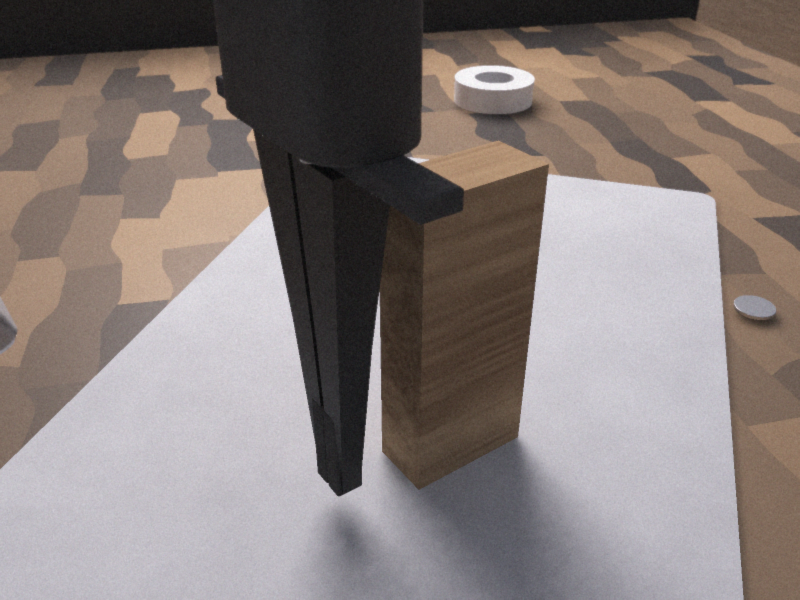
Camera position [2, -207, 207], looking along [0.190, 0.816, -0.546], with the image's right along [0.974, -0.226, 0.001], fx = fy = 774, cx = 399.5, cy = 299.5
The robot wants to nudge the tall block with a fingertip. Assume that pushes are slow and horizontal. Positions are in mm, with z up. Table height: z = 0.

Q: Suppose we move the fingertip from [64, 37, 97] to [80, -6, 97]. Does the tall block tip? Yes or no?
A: Yes
